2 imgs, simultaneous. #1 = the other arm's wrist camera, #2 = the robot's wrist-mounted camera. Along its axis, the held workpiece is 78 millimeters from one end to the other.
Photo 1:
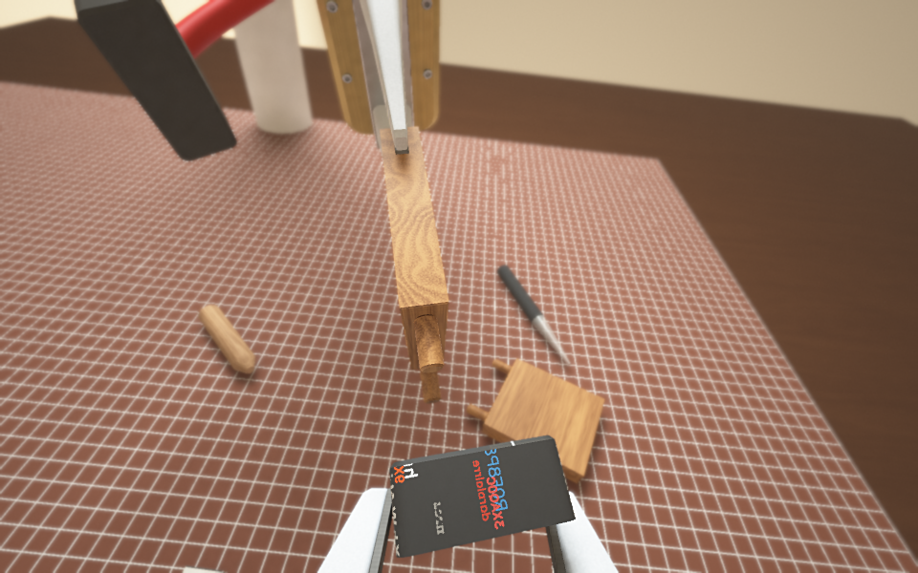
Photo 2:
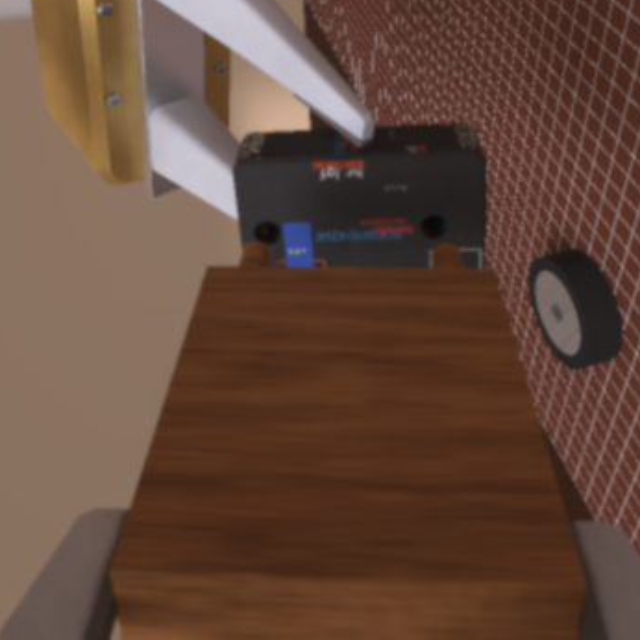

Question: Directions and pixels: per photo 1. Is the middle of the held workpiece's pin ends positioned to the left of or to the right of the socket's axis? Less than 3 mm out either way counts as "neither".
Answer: left
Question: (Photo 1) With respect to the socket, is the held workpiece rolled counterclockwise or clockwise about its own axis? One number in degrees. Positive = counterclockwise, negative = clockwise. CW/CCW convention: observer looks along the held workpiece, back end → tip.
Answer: -3
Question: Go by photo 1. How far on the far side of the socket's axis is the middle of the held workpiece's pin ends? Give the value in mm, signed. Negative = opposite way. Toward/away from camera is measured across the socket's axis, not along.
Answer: -0.2
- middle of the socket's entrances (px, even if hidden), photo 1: (466, 456)
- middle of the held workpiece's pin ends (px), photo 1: (432, 388)
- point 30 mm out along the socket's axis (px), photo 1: (449, 351)
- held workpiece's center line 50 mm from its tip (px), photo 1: (413, 246)
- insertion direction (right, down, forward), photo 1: [0.17, 0.88, -0.45]
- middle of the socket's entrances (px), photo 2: (350, 230)
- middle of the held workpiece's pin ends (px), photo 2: (350, 253)
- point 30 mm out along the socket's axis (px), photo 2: (349, 308)
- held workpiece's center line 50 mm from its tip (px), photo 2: (347, 436)
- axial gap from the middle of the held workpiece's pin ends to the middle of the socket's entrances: 19.8 mm
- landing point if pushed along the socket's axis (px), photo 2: (351, 206)
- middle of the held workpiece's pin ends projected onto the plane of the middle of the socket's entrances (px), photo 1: (442, 460)
